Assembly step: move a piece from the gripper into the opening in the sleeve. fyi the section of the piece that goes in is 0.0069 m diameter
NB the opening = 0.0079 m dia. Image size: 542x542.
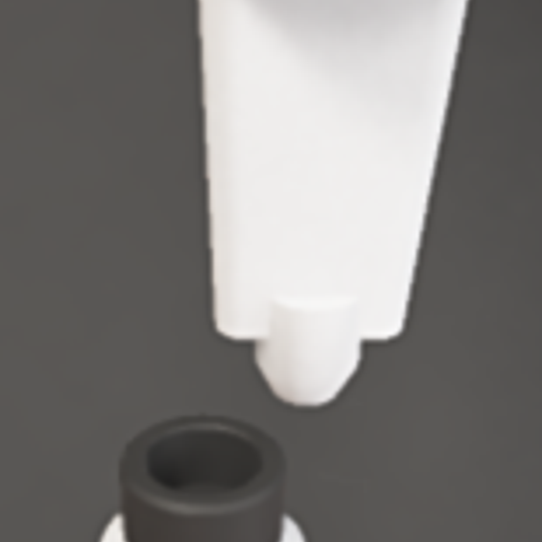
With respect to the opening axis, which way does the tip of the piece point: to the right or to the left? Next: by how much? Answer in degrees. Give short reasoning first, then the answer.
Tip at [304, 386]
20 mm back along its center line: [324, 108]
If it were straight, that would be at [318, 106]
The difference has a component of 5.5 px to the right
At about 16.61 px/mm, that's 5.5 / 16.61 = 0.3 mm
Its back end leans asin(0.3 / 20) = 1° that way, so its tip points to the left
So: 1° left

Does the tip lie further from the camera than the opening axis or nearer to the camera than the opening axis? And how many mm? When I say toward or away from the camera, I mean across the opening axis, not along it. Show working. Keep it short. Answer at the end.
Tip at [304, 386], opening at [203, 458]
Gap along the axis ≈ 3.4 mm
Pushed straight in, it lands at [301, 426]
Its miss has a component of 34.4 px further from the camera
Scale that way ≈ 8.31 px/mm
Offset = 34.4 / 8.31 = 4.1 mm
So: 4.1 mm further

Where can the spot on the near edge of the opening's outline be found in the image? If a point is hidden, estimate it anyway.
[200, 493]

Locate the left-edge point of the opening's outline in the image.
[145, 456]

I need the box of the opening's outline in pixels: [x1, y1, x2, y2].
[145, 426, 261, 493]

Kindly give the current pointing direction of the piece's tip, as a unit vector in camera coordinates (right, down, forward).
[-0.03, 0.81, 0.59]
